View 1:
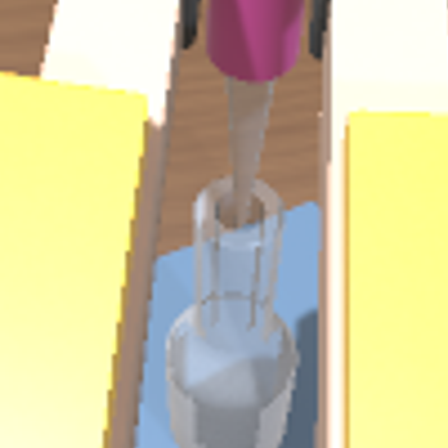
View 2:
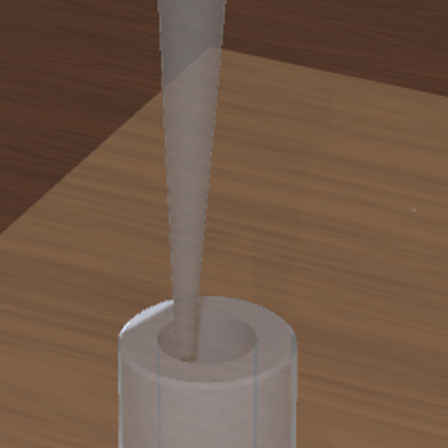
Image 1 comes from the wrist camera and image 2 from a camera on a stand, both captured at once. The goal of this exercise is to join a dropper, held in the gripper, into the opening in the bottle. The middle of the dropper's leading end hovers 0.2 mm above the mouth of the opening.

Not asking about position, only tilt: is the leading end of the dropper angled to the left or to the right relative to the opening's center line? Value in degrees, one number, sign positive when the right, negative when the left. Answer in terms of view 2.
-1
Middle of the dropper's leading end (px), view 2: [184, 352]
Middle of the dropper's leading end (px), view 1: [240, 225]
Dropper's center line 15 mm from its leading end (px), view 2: [188, 182]
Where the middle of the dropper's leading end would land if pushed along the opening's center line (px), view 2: [184, 354]

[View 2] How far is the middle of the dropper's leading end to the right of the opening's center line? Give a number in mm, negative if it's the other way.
-2

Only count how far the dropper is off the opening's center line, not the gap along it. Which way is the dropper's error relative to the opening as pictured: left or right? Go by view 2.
Left
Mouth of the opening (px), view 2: [207, 338]
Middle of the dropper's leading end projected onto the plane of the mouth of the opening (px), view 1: [240, 226]

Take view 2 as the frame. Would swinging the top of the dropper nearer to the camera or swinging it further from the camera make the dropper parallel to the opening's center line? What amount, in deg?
2° nearer

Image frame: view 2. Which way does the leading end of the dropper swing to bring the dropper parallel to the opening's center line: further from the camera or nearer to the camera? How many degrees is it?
2° further
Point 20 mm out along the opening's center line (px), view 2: [206, 114]
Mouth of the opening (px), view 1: [240, 210]
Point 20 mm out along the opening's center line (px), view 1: [244, 149]
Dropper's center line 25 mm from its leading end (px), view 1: [246, 143]
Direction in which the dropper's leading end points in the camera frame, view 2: [-0.01, 0.92, 0.39]

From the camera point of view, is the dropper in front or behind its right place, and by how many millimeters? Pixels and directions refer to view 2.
In front, 2 mm

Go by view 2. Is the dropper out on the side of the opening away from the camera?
No
